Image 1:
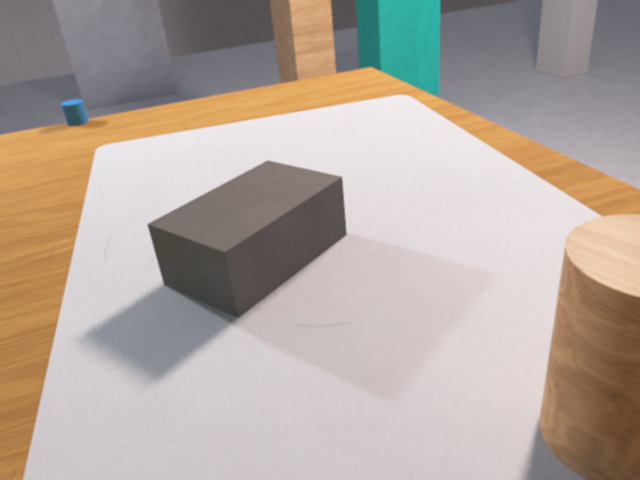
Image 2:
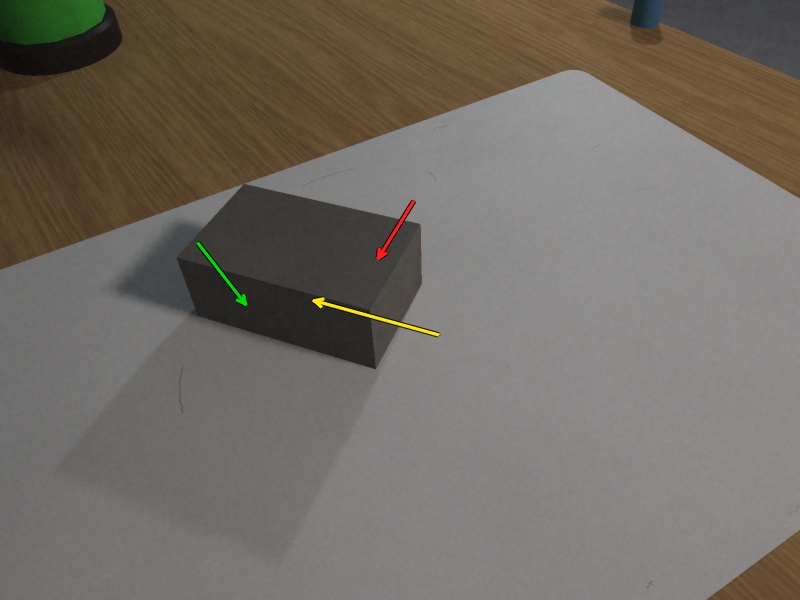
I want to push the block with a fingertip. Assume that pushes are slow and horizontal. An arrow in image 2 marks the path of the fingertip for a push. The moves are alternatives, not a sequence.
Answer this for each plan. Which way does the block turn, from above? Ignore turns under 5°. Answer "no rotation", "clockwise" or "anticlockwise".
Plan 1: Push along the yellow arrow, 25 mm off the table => clockwise
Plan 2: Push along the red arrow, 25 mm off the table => clockwise
